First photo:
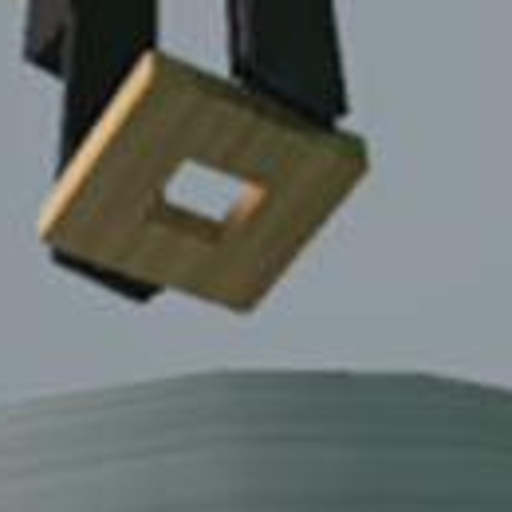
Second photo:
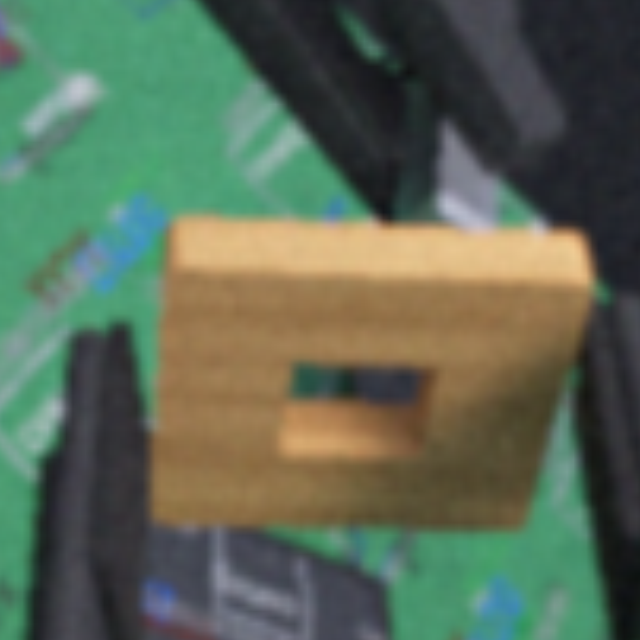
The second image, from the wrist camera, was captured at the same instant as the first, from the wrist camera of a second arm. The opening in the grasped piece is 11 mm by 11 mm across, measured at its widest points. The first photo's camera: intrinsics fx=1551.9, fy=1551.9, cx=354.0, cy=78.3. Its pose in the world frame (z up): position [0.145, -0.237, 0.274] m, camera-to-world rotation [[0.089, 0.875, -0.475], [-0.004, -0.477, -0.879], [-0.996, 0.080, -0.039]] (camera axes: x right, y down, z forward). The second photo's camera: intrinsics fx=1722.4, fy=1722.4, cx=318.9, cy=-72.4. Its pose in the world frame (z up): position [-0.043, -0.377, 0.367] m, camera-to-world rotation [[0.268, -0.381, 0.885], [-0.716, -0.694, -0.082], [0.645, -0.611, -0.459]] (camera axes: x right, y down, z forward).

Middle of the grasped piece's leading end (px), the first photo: (203, 204)
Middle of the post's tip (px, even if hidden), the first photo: (224, 399)
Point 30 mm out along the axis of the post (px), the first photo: (213, 196)
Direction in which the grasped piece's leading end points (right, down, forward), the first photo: [0.10, 0.63, -0.77]
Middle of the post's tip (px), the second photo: (444, 238)
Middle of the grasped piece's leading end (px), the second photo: (355, 359)
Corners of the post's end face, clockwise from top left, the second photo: (409, 240), (440, 212), (478, 237), (447, 265)
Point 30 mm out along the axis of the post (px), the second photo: (426, 498)
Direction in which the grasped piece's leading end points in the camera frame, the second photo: [-0.03, -0.61, 0.79]
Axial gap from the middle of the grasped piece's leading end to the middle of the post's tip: 22.4 mm
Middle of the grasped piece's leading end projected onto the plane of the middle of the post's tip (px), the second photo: (377, 179)
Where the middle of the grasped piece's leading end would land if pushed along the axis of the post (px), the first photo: (211, 362)
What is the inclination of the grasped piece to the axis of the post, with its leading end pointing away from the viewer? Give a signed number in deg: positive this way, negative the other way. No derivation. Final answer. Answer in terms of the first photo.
-10
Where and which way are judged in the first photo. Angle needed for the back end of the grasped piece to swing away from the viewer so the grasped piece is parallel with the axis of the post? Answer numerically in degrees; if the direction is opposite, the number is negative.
-10
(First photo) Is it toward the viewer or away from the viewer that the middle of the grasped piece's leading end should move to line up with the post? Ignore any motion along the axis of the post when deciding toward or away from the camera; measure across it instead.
Away
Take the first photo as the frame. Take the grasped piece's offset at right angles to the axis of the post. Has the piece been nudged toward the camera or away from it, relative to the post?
Toward it
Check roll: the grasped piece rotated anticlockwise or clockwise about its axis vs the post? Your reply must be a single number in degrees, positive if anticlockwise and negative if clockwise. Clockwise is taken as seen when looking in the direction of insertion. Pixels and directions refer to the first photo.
+32
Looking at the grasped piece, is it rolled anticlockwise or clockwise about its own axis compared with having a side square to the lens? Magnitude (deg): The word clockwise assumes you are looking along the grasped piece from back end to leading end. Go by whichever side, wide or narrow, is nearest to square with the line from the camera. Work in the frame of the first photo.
Anticlockwise, 30°
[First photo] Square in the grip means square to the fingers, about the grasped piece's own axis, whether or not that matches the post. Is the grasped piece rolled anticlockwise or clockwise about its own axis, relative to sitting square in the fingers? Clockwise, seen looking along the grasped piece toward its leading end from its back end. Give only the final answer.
Clockwise
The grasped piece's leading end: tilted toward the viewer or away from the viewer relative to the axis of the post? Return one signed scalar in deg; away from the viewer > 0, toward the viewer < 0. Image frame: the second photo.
-7
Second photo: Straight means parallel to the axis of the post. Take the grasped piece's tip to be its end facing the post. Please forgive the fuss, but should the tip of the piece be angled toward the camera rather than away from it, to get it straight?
No
